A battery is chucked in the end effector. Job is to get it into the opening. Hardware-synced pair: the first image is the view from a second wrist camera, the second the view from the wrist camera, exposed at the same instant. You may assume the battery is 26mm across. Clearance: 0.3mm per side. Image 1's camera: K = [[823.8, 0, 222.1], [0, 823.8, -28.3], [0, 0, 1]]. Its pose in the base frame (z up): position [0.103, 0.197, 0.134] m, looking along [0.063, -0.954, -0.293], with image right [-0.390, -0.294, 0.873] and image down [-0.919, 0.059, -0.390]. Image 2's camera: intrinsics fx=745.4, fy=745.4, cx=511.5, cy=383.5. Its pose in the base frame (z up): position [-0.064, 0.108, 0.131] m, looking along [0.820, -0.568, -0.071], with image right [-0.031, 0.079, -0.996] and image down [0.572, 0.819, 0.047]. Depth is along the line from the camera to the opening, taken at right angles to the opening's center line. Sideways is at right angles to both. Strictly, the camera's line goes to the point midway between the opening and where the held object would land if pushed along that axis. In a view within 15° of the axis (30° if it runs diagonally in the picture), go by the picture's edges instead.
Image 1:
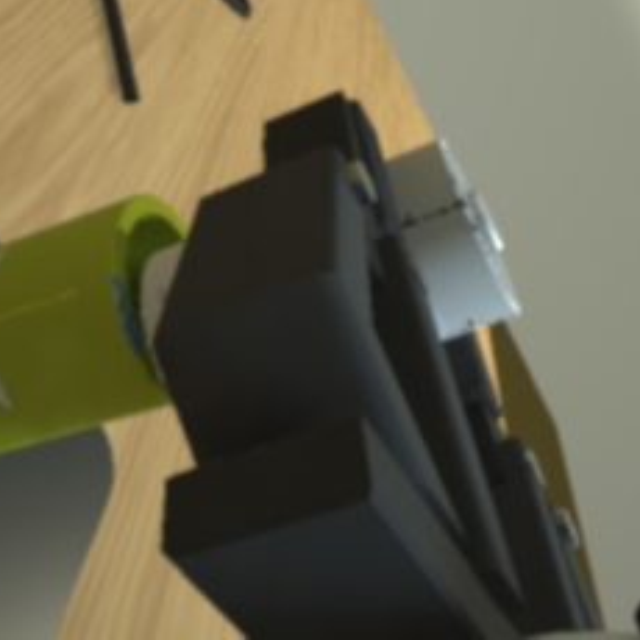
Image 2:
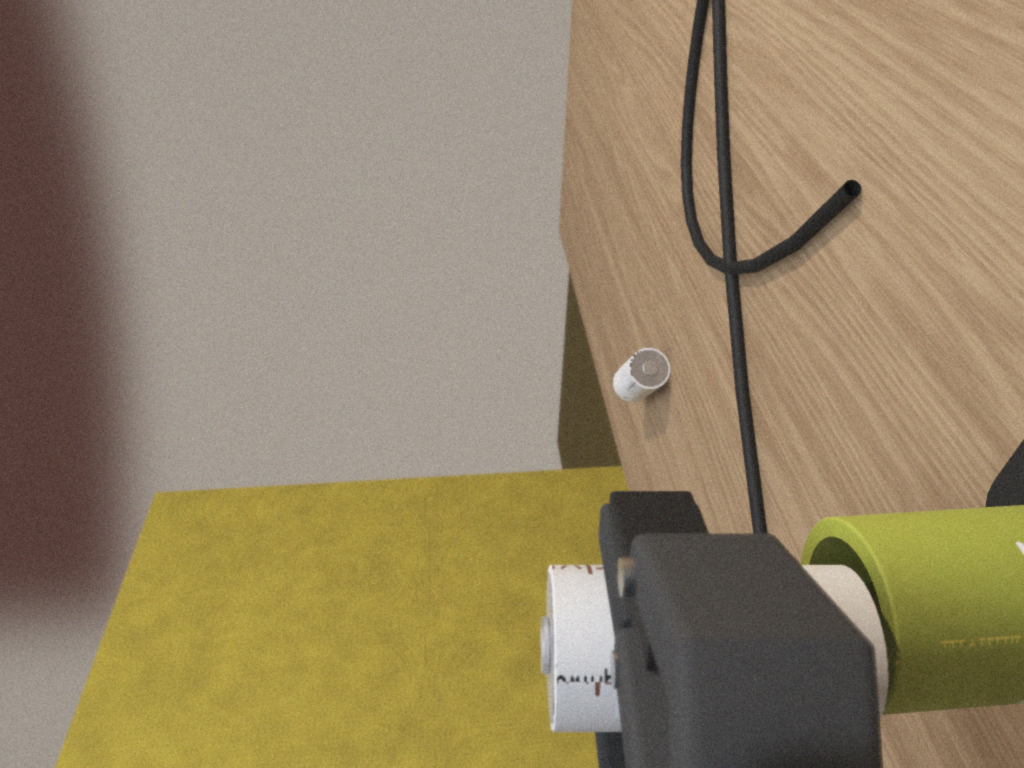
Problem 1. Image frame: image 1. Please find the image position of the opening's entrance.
[169, 291]

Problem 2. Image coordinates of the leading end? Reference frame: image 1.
[181, 334]

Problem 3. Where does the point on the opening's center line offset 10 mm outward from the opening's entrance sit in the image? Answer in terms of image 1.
[221, 274]

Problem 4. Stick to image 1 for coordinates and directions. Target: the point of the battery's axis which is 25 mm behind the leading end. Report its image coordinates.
[324, 280]

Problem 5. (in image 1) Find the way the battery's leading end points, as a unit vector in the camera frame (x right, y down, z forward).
[-0.88, 0.42, 0.21]

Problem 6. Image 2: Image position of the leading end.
[850, 645]

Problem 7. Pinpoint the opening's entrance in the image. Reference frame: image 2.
[842, 612]

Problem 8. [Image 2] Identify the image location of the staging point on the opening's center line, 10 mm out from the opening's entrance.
[787, 616]

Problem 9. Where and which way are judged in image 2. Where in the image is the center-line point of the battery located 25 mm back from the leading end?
[700, 645]

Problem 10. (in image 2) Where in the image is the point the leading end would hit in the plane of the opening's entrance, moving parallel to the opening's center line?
[867, 644]

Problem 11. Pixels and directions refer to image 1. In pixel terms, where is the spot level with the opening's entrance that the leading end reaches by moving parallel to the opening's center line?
[166, 338]

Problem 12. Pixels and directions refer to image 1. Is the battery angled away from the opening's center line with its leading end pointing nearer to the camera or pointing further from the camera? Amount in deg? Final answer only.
4 degrees nearer

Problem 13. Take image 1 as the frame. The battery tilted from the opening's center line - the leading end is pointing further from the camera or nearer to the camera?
nearer

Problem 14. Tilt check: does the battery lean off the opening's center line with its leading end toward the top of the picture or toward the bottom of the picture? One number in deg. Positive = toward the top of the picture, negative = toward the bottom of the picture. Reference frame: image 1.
-3

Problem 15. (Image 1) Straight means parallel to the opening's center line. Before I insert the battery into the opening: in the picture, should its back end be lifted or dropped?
Dropped

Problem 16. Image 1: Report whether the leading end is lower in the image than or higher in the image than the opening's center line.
lower

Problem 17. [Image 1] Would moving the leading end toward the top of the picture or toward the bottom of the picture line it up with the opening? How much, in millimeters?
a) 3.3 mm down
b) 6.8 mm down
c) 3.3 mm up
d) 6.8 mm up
d

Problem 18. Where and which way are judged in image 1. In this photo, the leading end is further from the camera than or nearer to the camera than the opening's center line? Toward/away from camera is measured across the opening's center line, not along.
nearer

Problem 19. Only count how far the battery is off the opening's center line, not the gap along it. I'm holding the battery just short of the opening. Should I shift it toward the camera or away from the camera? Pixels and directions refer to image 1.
I should shift it away from the camera.
